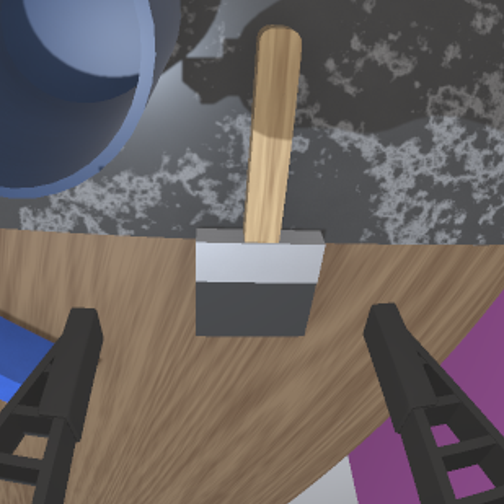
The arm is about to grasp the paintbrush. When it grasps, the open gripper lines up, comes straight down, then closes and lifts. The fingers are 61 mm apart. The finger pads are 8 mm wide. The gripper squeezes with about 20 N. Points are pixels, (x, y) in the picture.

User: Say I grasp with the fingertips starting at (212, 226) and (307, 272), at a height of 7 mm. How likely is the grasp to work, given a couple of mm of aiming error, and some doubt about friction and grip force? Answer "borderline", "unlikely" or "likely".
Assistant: unlikely
